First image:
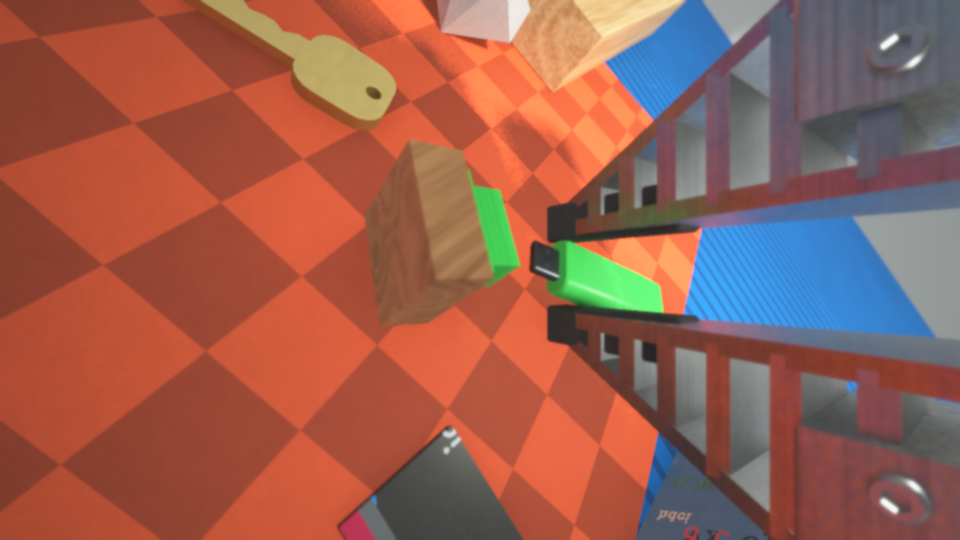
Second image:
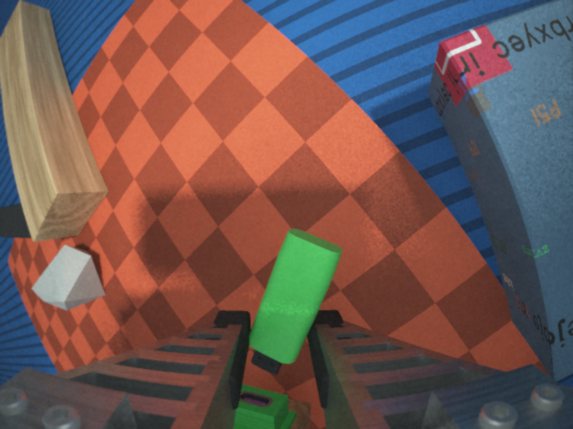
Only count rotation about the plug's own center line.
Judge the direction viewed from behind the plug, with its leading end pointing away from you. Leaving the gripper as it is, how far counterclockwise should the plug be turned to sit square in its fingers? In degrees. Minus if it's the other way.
21.6
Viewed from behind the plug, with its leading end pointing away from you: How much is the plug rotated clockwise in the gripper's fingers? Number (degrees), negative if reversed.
21.6
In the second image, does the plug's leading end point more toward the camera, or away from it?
away
